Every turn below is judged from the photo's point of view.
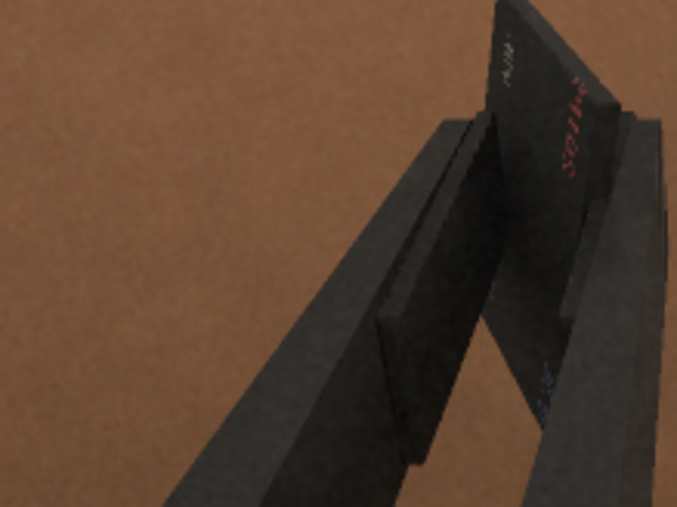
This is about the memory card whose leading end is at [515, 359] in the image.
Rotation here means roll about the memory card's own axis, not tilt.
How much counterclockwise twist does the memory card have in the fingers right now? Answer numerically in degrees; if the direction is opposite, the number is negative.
32

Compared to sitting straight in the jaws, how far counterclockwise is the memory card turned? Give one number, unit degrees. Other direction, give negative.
32
